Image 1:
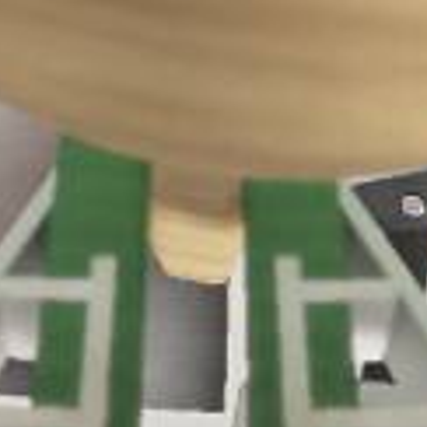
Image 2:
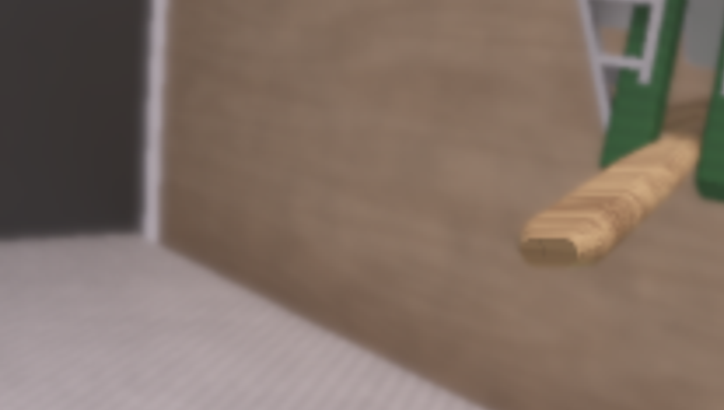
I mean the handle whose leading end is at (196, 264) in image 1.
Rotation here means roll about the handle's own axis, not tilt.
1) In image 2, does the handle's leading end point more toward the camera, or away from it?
Toward
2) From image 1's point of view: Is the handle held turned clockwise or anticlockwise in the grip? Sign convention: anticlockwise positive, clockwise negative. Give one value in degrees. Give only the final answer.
-11
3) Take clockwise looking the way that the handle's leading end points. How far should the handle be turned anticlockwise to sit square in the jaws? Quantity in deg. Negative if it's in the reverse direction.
+11
